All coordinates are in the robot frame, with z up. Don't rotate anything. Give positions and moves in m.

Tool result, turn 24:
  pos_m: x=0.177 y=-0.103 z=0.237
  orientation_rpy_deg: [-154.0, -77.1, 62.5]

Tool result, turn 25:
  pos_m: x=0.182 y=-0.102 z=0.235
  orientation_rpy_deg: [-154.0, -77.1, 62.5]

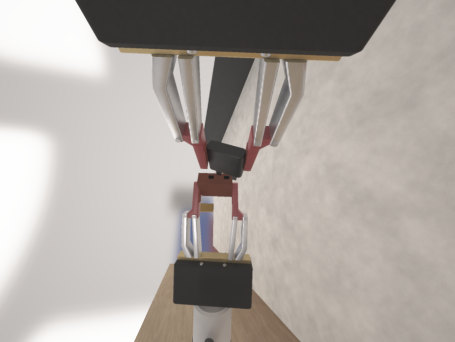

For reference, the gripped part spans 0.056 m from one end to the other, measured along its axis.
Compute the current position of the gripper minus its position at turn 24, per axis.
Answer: x=0.005 y=0.001 z=-0.002

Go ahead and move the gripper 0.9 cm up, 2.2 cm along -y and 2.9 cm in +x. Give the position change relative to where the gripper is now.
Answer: x=0.029 y=-0.022 z=0.009
